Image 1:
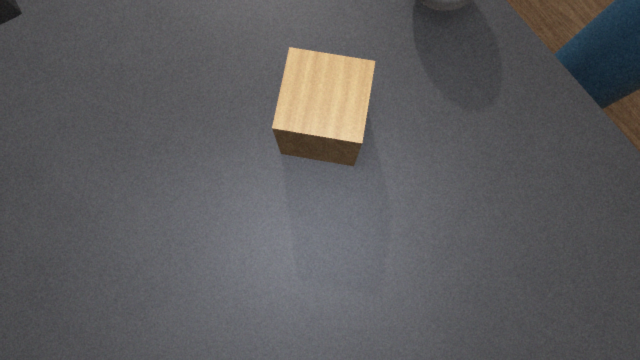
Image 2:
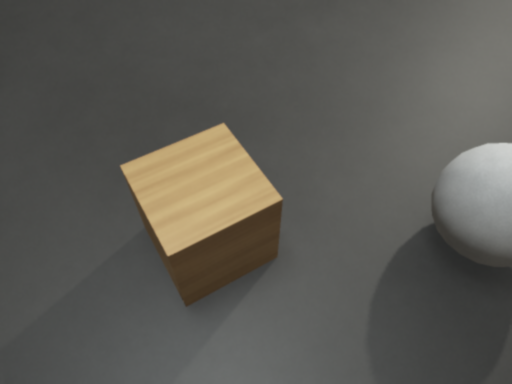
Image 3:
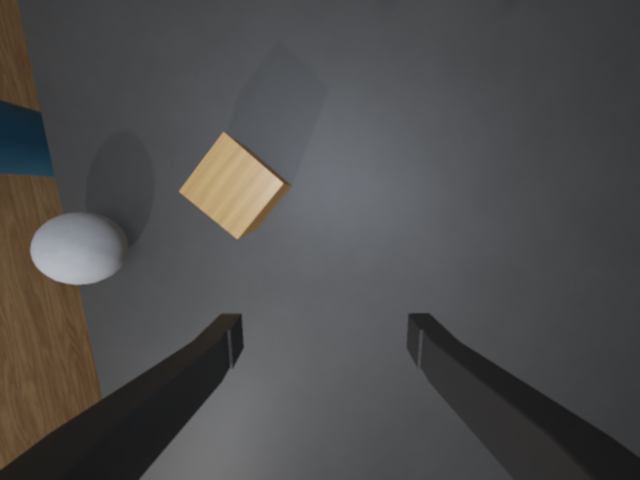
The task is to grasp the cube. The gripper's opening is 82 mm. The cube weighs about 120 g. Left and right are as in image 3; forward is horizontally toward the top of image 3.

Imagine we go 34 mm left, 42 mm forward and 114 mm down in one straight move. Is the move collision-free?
No.
